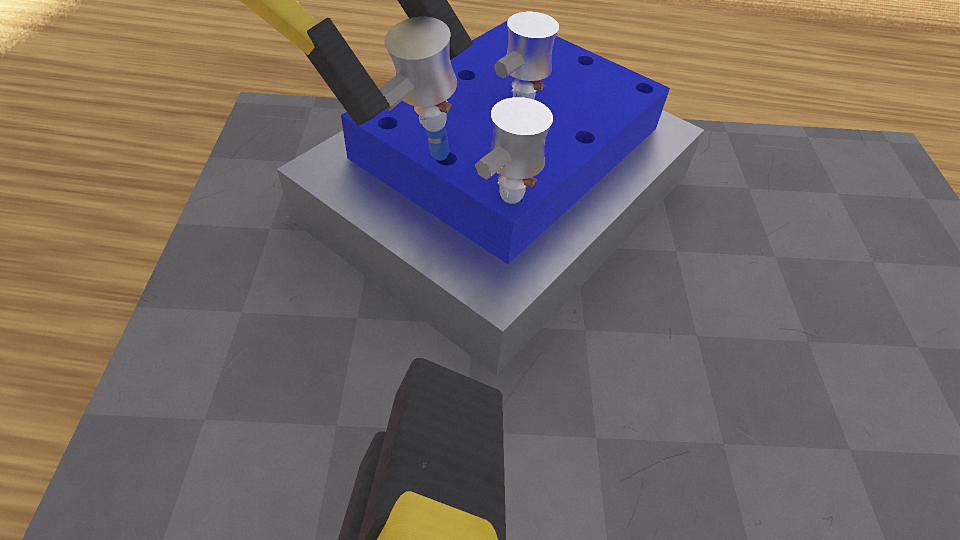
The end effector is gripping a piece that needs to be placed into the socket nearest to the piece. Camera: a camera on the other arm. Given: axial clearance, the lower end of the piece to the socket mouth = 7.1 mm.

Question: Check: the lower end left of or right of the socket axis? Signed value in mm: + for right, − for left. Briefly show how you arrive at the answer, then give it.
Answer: Lower end at (440,155), socket at (446,158)
Gap along the axis ≈ 7.1 mm
Pushed straight in, it lands at (440,168)
Its miss has a component of 5.4 px left
Scale that way ≈ 2.25 px/mm
Offset = 5.4 / 2.25 = 2.4 mm
So: -2.4

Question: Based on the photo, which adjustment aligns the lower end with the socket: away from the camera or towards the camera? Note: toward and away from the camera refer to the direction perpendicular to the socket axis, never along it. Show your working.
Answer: Lower end at (440,155), socket at (446,158)
Gap along the axis ≈ 7.1 mm
Pushed straight in, it lands at (440,168)
Its miss has a component of 9.7 px towards the camera
Scale that way ≈ 1.47 px/mm
Offset = 9.7 / 1.47 = 6.6 mm
So: Away

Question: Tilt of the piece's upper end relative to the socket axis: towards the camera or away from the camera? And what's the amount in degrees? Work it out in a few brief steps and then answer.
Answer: Lower end at (440,155)
50 mm back along its center line: (422,60)
If it were straight, that would be at (441,49)
The difference has a component of 9.9 px towards the camera
At about 1.48 px/mm, that's 9.9 / 1.48 = 6.7 mm
Its upper end leans asin(6.7 / 50) = 8° that way, so its lower end points away from the camera
So: Towards, 8°

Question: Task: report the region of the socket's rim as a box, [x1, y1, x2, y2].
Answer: [435, 151, 456, 165]

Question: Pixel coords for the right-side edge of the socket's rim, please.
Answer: (456,158)

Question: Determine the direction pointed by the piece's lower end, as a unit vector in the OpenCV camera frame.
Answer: [0.08, 0.52, 0.85]
